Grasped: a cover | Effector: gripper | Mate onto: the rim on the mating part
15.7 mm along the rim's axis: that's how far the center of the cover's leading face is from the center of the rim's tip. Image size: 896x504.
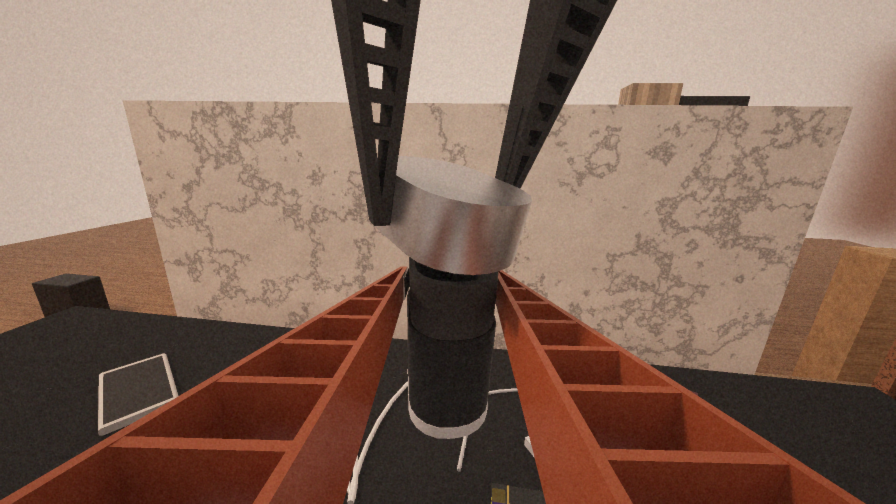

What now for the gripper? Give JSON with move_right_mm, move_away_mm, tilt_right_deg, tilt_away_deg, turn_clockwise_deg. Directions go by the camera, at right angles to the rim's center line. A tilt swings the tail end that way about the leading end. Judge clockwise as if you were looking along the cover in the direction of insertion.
{"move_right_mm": 4.7, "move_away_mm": 16.3, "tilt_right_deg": -8, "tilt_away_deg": 3, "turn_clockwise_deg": 29}
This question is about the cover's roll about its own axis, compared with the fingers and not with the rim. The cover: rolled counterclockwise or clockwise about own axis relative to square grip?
counterclockwise
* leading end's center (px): x=439, y=234
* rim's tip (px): x=450, y=256
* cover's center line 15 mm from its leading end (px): x=447, y=195
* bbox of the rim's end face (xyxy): [409, 236, 498, 285]
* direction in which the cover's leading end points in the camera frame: [-0.18, 0.89, 0.42]
